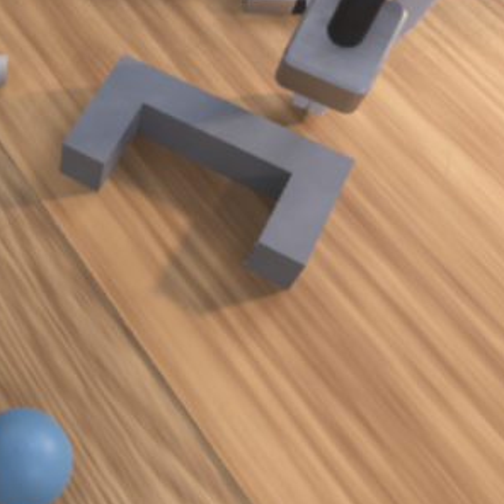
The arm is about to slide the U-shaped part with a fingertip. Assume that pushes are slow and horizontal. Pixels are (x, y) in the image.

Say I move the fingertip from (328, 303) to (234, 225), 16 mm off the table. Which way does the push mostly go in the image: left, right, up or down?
left

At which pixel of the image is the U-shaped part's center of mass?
(208, 154)

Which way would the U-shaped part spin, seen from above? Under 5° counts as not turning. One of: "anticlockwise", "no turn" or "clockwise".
clockwise
